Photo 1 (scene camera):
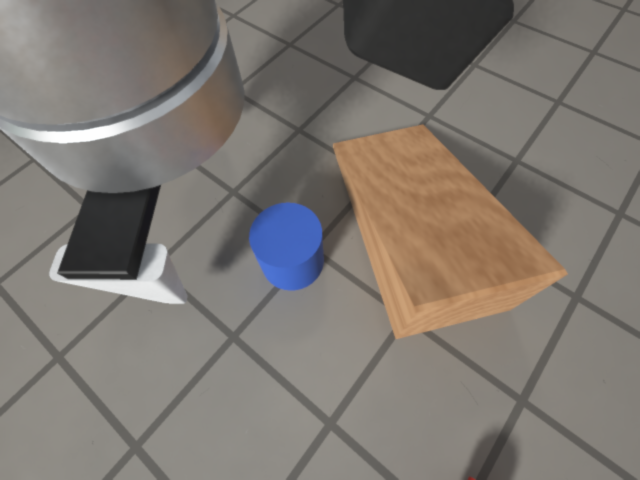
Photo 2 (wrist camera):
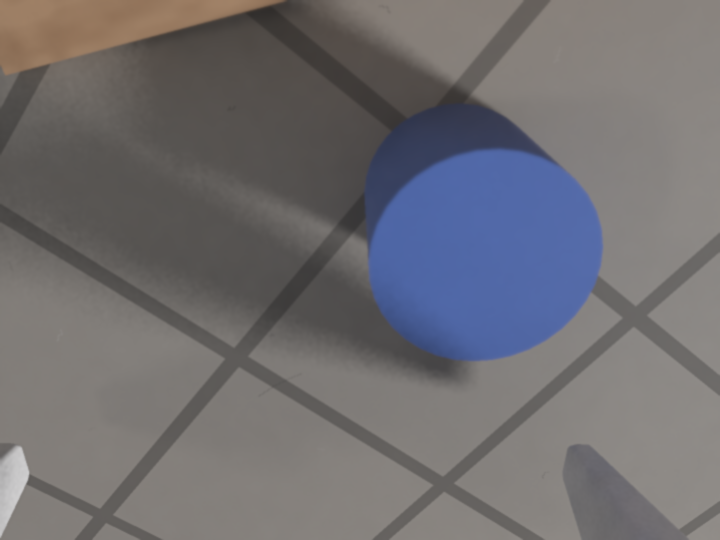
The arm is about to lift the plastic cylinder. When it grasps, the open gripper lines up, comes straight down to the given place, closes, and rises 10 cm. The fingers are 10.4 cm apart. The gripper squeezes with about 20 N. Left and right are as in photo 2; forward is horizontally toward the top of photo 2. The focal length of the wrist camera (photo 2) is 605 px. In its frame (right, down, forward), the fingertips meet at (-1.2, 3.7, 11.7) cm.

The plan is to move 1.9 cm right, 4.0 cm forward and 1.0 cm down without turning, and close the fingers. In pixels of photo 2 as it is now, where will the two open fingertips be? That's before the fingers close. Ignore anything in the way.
(106, 249) and (686, 253)

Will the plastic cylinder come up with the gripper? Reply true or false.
true
